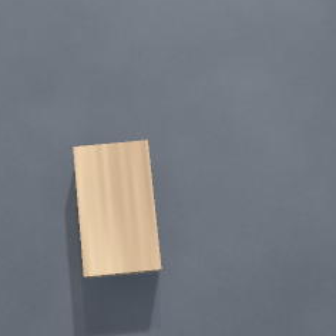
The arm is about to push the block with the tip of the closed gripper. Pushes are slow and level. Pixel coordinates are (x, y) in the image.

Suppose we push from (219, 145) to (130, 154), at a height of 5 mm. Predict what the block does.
It slides, and turns counterclockwise by about 30° (seen from above).
